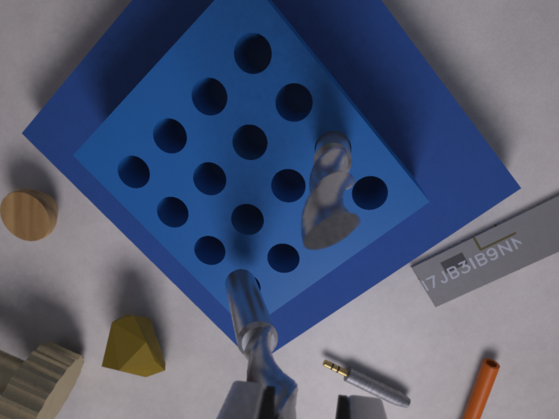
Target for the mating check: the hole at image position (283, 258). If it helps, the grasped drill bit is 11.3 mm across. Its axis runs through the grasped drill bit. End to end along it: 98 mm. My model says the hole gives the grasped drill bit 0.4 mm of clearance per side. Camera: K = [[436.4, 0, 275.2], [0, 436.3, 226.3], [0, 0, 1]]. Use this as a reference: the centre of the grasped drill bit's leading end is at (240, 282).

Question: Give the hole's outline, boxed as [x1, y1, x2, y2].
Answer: [267, 243, 299, 272]
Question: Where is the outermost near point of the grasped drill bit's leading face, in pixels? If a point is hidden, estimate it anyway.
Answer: (243, 271)
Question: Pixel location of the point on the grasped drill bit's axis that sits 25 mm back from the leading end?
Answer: (249, 312)
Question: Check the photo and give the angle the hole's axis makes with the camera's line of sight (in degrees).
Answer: 26
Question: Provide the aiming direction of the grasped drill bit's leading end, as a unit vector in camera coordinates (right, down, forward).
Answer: [-0.19, -0.25, 0.95]
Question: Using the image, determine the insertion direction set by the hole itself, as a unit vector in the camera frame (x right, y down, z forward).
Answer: [0.13, -0.37, 0.92]
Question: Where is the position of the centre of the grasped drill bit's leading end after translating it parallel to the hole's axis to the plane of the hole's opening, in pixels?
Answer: (244, 272)
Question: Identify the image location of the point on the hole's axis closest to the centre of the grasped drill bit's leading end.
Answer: (280, 267)
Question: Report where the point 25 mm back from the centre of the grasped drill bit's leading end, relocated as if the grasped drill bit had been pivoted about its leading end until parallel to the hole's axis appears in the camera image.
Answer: (223, 321)
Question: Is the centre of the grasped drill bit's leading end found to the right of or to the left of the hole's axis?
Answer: left
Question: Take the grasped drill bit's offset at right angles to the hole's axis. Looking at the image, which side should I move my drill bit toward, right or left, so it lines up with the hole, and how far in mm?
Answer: Right, 12 mm
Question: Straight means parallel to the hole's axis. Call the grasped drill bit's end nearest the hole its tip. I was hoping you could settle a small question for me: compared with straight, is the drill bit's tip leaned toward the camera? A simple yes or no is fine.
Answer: No
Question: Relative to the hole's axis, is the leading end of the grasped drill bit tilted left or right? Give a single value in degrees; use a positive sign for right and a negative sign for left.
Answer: -15
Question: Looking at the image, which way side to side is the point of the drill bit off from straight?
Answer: Left
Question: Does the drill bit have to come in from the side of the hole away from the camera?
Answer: Yes
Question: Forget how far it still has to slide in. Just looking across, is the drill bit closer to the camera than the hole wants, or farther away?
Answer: farther away
